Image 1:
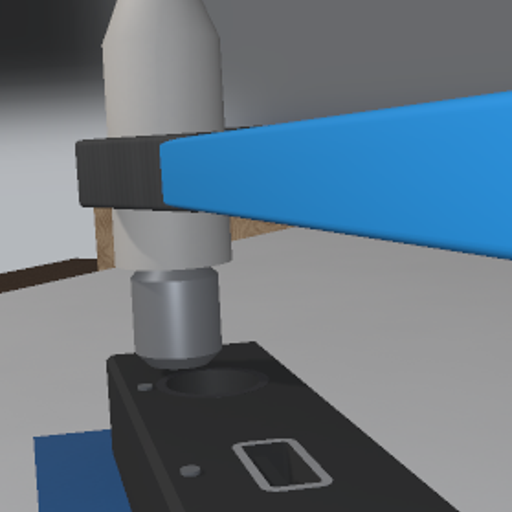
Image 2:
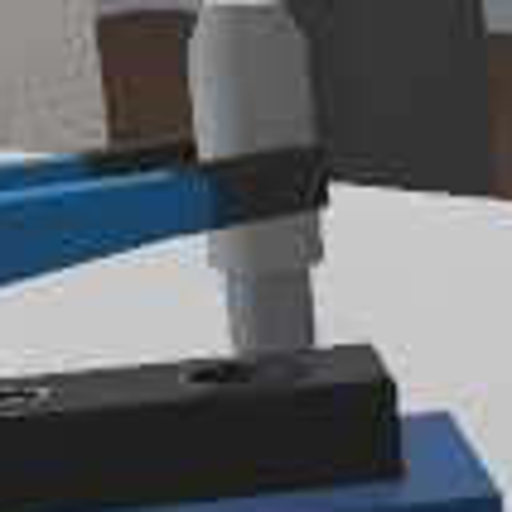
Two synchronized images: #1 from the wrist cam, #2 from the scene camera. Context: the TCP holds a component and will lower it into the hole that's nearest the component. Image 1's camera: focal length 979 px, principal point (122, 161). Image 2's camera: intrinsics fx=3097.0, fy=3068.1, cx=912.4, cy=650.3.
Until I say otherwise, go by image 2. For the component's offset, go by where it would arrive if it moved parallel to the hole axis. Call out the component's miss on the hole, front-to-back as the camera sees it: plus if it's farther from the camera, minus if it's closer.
+3.7 mm

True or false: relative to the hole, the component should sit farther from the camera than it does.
False

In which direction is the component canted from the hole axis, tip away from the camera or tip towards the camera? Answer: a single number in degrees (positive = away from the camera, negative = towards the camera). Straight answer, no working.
+1
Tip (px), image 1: (179, 362)
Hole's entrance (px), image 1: (212, 381)
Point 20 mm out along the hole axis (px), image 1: (202, 232)
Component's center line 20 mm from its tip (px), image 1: (170, 219)
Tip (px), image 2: (275, 355)
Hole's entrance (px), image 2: (230, 374)
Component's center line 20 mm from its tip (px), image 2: (262, 221)
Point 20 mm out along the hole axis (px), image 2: (216, 239)
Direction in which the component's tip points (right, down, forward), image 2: [0.02, 0.94, 0.35]
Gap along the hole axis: 1.4 mm
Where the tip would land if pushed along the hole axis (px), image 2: (276, 364)
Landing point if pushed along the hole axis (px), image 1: (179, 372)
